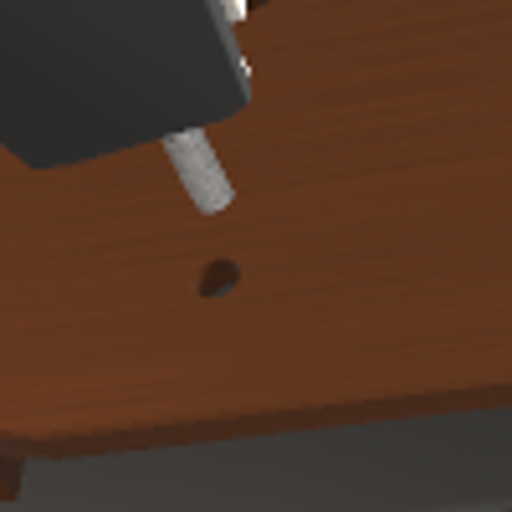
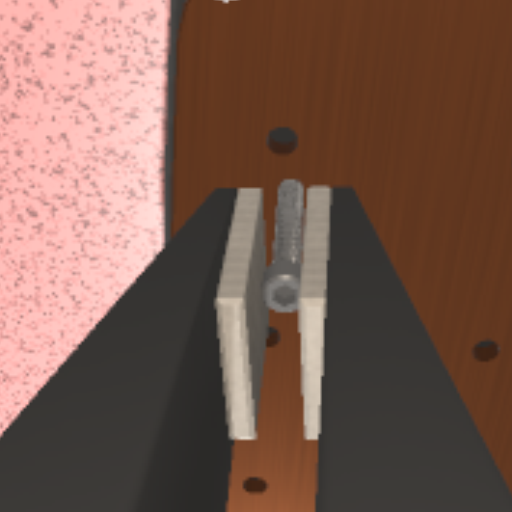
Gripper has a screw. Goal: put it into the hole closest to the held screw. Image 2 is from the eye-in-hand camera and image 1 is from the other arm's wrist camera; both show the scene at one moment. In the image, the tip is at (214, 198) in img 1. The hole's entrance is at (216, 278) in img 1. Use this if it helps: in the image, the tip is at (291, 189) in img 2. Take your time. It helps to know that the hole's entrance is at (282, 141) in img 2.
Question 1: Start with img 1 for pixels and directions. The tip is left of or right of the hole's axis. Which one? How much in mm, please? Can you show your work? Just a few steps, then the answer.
Tip at (214, 198), hole at (216, 278)
Gap along the axis ≈ 7.3 mm
Pushed straight in, it lands at (246, 259)
Its miss has a component of 35.0 px right
Scale that way ≈ 13.02 px/mm
Offset = 35.0 / 13.02 = 2.7 mm
=> right, 2.7 mm

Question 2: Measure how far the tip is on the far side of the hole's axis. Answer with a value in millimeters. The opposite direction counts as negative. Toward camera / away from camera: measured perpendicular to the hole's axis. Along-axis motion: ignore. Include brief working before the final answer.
Img 1: tip at (214, 198), hole at (216, 278)
Img 2: tip at (291, 189), hole at (282, 141)
Let g be the gap along the axis, d the offset away from img 1's camera, and s the offset to the right in img 1
s ≈ 2.7 mm
In img 1 it looks 5.3 mm out along the axis: 0.7 g + 0.71 d - 0.01 s = 5.3
In img 2 it looks 1.5 mm across the axis (right is positive): 0.89 d + 0.45 s = 1.5
Solving: g = 7.3 mm, d = 0.3 mm
=> 0.3
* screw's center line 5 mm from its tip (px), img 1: (191, 154)
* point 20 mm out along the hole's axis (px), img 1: (122, 104)
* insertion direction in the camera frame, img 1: [0.35, 0.54, 0.76]
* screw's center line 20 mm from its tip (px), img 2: (285, 292)
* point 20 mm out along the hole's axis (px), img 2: (275, 231)
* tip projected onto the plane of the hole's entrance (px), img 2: (293, 158)

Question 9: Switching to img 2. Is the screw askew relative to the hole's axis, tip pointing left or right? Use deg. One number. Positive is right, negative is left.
0
